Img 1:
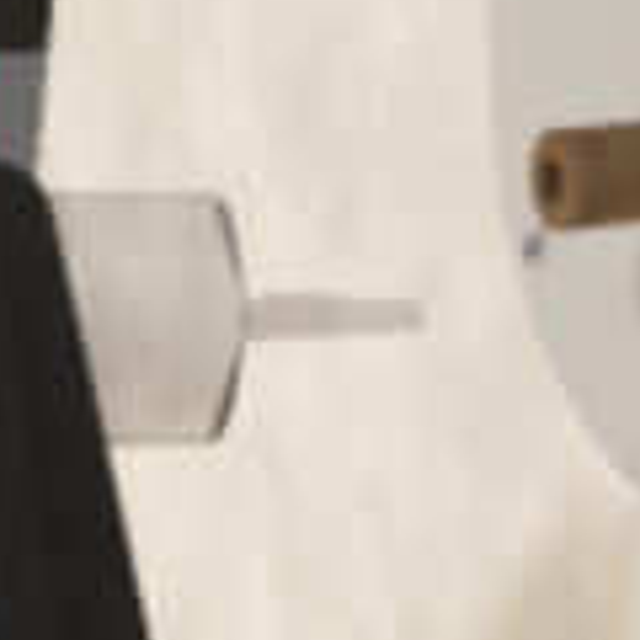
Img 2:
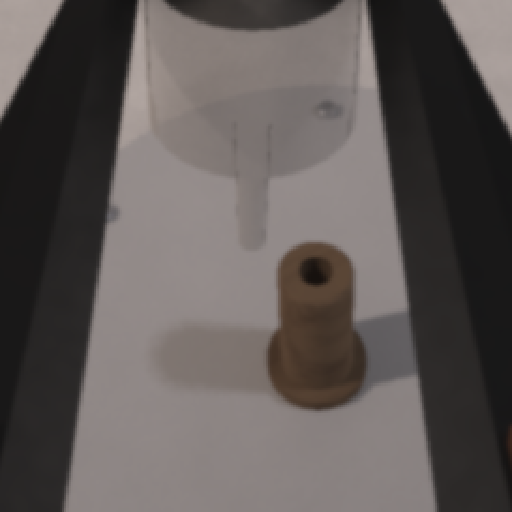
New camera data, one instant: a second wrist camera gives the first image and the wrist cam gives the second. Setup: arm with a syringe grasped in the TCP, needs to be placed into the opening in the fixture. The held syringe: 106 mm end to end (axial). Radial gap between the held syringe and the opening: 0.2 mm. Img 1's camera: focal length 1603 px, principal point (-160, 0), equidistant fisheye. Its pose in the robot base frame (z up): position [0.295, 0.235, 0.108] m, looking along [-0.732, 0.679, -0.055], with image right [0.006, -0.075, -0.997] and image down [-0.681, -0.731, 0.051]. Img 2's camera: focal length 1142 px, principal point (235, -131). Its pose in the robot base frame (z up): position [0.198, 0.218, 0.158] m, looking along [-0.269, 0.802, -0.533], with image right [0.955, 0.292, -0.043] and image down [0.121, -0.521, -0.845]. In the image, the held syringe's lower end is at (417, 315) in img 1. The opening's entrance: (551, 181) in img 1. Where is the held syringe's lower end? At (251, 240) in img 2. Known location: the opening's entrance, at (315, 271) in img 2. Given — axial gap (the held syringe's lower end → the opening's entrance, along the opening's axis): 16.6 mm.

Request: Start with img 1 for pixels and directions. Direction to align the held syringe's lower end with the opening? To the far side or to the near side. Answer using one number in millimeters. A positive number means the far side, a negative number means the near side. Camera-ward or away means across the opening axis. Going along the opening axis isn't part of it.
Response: 1
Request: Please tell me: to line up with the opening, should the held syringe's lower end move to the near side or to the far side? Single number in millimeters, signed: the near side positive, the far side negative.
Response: -1
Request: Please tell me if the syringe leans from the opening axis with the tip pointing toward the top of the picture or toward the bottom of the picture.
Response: down
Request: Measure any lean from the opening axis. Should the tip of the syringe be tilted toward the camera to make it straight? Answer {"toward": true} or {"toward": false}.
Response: {"toward": false}
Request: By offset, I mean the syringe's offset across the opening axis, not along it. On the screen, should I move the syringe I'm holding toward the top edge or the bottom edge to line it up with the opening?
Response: top
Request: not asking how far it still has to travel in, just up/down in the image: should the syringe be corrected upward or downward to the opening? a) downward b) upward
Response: b
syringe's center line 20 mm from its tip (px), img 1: (219, 318)
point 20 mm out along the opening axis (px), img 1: (371, 198)
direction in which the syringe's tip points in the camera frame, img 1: [1.00, 0.02, 0.01]
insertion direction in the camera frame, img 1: [1.00, -0.05, 0.06]
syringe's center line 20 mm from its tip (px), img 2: (252, 110)
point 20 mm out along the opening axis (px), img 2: (315, 166)
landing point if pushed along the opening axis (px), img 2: (256, 326)
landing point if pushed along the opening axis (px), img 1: (565, 296)
